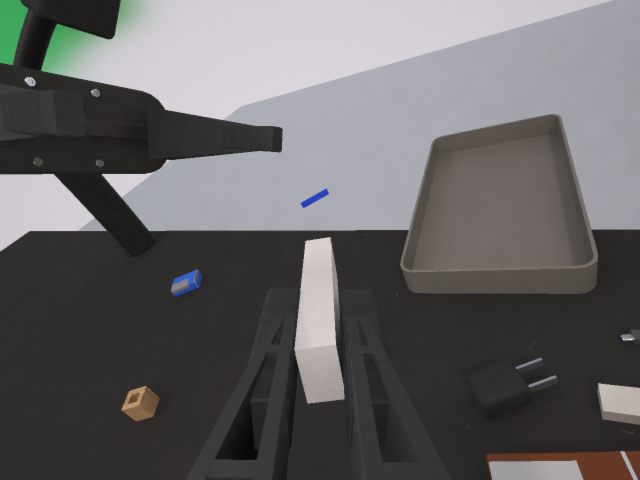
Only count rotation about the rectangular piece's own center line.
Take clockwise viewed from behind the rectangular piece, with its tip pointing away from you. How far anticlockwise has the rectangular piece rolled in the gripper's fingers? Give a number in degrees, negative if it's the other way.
+10
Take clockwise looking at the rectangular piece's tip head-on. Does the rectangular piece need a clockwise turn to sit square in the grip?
no
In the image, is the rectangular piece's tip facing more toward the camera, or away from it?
away
